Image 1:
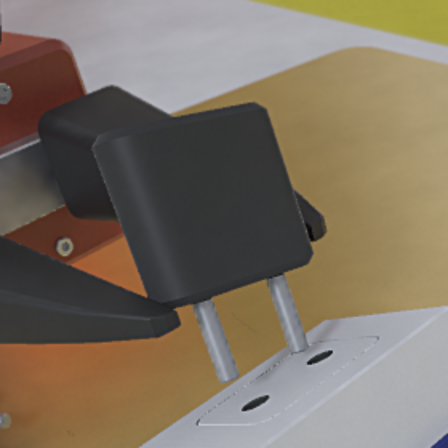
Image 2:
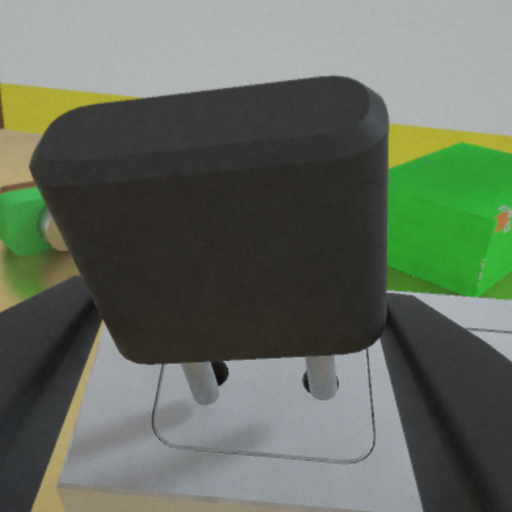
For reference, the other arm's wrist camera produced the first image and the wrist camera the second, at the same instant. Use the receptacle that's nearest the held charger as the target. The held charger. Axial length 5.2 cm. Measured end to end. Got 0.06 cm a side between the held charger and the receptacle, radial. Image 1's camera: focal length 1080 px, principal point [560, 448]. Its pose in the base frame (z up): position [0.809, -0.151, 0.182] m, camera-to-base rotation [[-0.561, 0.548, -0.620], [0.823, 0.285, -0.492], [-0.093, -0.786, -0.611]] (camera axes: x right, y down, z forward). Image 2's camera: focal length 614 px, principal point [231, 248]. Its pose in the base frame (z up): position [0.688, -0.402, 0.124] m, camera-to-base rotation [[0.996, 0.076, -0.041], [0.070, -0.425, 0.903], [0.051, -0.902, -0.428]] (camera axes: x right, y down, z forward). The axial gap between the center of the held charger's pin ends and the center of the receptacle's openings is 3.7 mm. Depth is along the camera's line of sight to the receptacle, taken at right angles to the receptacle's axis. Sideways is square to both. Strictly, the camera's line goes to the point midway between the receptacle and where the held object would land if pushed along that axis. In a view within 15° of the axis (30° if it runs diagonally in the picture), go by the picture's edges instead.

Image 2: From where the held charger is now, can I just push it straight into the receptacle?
No. Swing the held charger's tail end 11 degrees right, pivoting on its tip. Move the held charger 5.5 mm to the far side. Then slide it straight in.

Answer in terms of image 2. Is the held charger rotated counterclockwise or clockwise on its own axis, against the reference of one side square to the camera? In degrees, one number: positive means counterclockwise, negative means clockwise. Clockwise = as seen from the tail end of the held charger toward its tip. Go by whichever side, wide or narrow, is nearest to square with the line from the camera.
-13

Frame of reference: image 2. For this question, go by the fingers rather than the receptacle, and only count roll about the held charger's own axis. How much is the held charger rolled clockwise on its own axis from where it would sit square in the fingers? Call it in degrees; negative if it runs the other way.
0
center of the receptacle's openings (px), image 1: [288, 379]
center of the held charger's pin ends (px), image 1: [266, 365]
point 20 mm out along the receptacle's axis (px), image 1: [243, 295]
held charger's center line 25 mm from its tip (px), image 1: [226, 251]
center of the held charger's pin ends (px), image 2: [264, 392]
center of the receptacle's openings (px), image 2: [265, 377]
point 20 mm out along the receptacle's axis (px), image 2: [273, 301]
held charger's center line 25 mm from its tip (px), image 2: [240, 291]
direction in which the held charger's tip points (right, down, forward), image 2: [0.17, 0.71, 0.69]
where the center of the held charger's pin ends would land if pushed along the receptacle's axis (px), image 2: [263, 404]
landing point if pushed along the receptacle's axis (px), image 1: [274, 380]
